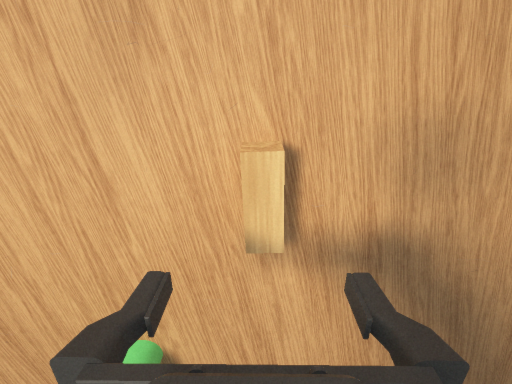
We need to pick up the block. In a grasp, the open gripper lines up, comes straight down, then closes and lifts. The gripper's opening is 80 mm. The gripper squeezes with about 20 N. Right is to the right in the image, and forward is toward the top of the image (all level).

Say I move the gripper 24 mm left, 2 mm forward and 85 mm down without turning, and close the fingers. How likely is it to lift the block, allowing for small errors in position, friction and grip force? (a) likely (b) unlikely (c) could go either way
c

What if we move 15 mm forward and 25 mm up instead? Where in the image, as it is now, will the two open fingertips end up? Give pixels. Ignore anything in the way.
(145, 295) and (371, 297)

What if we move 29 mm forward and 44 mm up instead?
(111, 306) and (406, 308)
